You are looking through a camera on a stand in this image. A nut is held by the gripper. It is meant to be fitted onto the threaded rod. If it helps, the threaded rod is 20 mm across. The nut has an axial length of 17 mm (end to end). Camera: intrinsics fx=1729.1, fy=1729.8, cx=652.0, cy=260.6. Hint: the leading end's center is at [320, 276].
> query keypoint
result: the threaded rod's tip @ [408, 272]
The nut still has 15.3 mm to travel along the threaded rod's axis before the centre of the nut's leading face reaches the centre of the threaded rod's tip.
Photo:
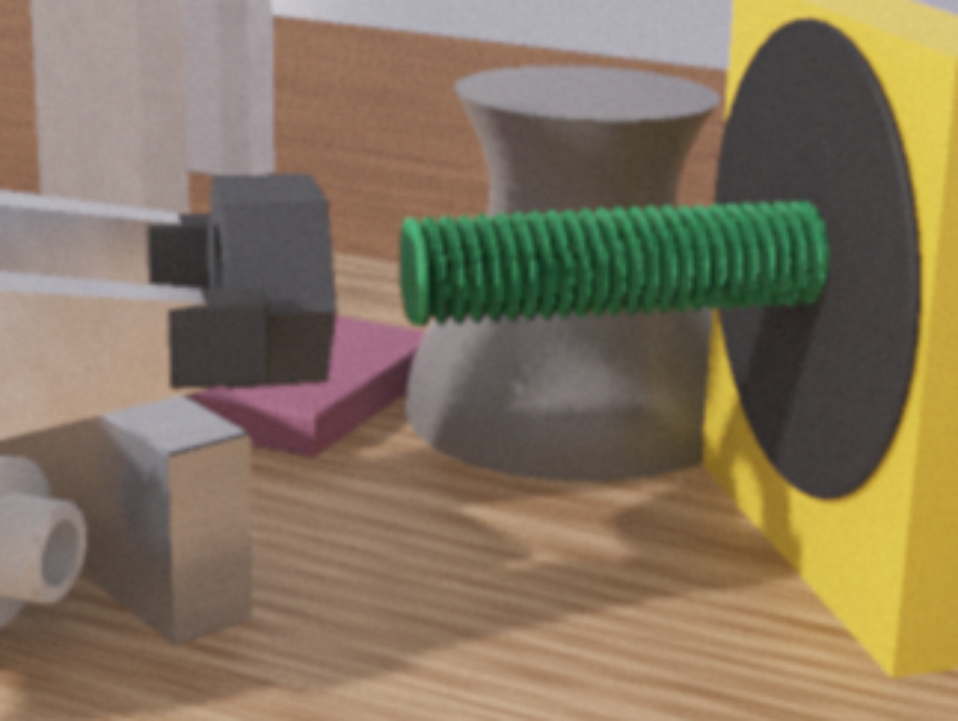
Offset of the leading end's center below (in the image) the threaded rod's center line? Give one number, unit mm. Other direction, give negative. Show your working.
Leading end at [320, 276], threaded rod at [408, 272]
Gap along the axis ≈ 15.3 mm
Pushed straight on, it lands at [408, 272]
Its miss has a component of 0.0 px down in the image
Scale that way ≈ 5.72 px/mm
Offset = 0.0 / 5.72 = 0.0 mm
Answer: 0.0
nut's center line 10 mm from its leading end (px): [261, 279]
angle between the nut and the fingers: 0 degrees
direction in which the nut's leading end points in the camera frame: [0.94, -0.05, 0.33]
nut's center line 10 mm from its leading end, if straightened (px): [261, 279]
